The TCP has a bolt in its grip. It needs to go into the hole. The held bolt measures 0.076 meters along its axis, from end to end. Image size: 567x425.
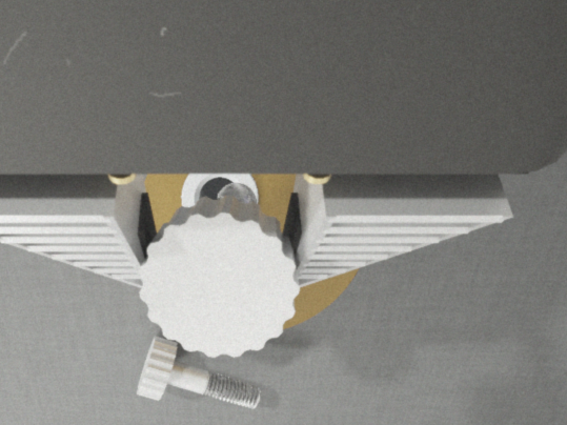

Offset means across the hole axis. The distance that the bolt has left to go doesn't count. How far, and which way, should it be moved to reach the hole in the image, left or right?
7 mm left

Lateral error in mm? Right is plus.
7 mm

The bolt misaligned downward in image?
No

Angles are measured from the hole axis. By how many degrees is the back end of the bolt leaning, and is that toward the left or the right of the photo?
5°, toward the left.

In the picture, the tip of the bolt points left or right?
right
